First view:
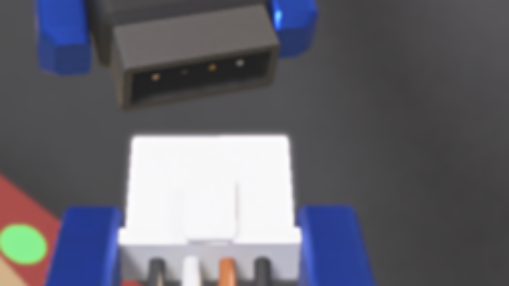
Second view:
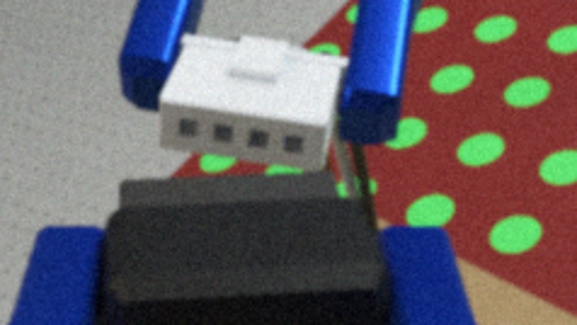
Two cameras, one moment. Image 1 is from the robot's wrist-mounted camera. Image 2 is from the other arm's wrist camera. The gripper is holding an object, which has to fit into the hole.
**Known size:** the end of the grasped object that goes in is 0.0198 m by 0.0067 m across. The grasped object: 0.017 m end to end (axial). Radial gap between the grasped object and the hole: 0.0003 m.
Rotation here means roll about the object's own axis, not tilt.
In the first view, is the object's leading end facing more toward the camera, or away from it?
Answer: Away
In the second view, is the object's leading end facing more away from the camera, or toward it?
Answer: Toward
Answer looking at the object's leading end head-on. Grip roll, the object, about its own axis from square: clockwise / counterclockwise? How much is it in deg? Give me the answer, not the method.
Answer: 0 degrees
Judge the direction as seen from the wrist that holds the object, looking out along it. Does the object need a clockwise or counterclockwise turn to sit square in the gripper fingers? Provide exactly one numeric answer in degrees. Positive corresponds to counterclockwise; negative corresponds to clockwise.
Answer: 0
